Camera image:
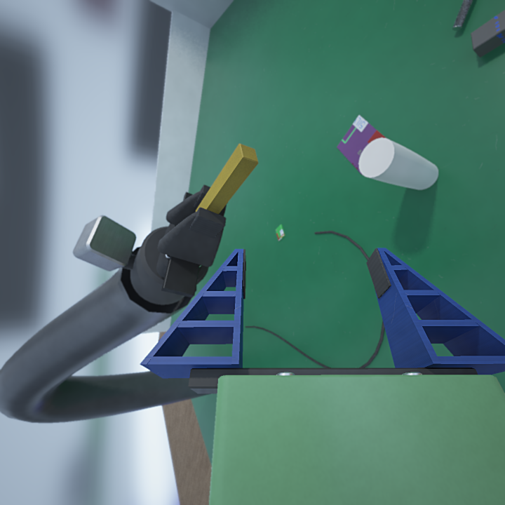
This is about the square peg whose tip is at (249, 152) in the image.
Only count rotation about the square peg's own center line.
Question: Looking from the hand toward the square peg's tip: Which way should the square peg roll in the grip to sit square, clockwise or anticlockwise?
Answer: Anticlockwise
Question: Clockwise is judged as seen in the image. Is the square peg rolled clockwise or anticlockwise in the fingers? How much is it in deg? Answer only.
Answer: Anticlockwise, 15 degrees
